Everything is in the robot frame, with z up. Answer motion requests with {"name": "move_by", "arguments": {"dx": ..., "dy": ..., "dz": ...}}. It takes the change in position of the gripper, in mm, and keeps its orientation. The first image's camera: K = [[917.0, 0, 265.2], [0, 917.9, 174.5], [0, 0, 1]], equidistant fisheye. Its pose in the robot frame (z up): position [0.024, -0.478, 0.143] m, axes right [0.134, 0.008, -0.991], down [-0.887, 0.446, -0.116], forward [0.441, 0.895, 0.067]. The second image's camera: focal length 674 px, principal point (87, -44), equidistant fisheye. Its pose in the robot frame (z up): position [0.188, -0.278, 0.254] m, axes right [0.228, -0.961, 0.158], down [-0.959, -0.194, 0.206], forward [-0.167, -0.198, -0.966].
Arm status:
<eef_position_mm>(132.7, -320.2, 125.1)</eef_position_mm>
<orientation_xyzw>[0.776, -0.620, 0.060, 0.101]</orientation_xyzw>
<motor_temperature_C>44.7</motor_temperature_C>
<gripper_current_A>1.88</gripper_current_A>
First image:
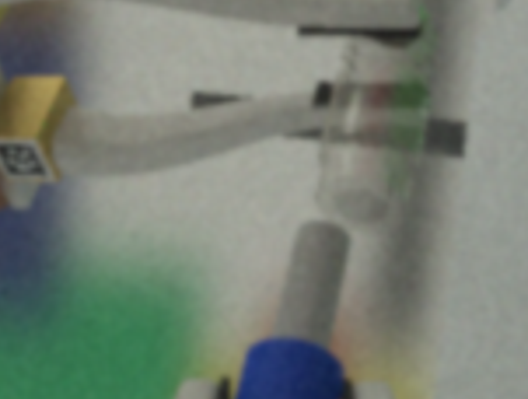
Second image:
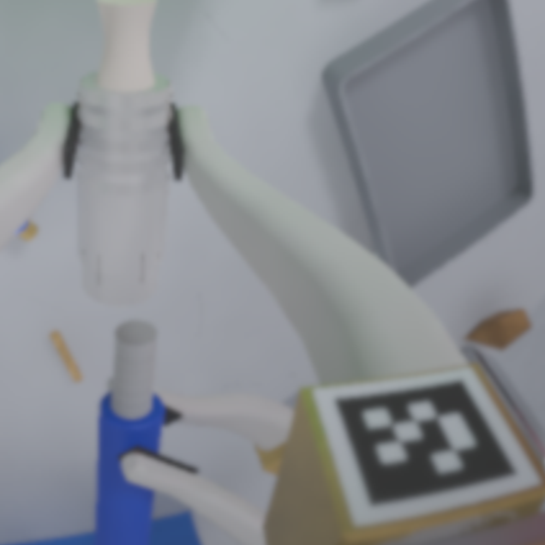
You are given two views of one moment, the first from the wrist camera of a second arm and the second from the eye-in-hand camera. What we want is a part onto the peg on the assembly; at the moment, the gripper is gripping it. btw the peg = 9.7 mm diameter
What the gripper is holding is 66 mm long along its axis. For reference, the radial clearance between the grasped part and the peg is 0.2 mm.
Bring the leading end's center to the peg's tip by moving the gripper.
{"name": "move_by", "arguments": {"dx": -9.1, "dy": -5.1, "dz": 6.0}}

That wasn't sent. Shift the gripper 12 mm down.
{"name": "move_by", "arguments": {"dx": 0.0, "dy": 0.0, "dz": -12.0}}
